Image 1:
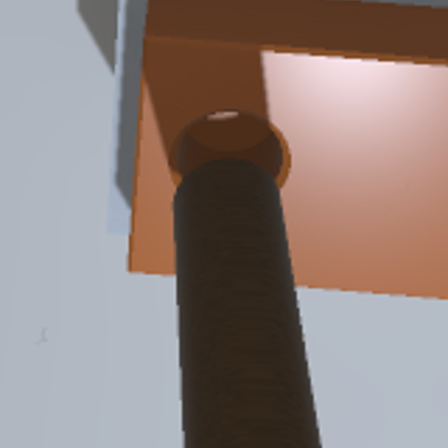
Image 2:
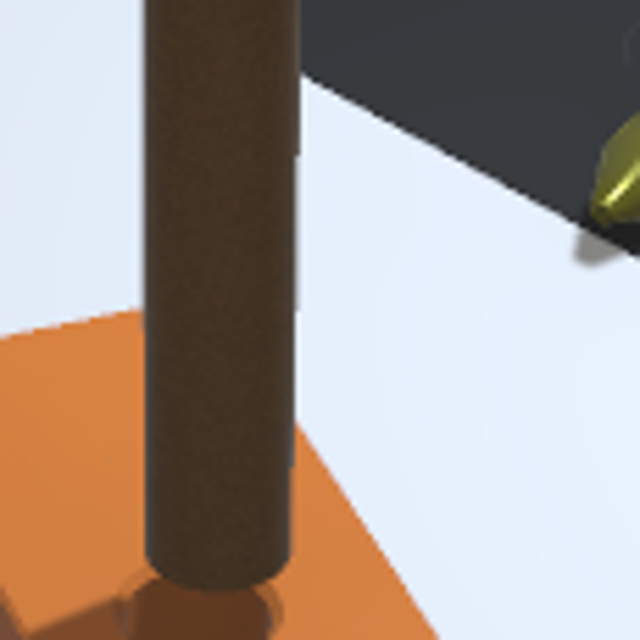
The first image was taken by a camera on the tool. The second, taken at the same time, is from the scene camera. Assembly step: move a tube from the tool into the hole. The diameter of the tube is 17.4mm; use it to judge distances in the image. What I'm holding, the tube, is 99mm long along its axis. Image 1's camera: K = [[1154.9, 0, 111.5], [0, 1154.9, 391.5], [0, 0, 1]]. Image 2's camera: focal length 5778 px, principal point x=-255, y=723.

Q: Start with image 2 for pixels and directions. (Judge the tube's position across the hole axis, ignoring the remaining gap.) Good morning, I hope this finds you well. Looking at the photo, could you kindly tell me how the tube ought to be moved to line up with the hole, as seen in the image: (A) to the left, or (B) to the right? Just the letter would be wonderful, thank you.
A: A
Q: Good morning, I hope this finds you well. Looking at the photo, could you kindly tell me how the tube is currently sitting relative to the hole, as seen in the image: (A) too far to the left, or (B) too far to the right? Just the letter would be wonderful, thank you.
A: B
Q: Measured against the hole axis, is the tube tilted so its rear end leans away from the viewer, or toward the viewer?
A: Away
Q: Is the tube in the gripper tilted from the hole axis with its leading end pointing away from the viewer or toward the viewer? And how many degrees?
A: Toward, 3 degrees
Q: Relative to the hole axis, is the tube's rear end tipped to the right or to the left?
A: Left
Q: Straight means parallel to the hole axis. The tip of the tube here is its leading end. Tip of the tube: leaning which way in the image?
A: Right
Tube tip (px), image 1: x=226, y=204
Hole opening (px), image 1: x=229, y=163
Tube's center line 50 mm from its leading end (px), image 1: x=249, y=424
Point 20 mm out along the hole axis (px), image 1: x=228, y=236
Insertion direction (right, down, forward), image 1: [0.08, -0.70, 0.71]
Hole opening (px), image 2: x=198, y=609
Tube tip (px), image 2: x=217, y=548
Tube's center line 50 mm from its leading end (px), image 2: x=220, y=189
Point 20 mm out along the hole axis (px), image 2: x=206, y=477
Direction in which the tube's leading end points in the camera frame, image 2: [0.04, 0.79, 0.61]
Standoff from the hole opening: 9.0 mm
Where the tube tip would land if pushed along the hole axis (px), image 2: x=214, y=607
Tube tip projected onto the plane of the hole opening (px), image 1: x=226, y=173
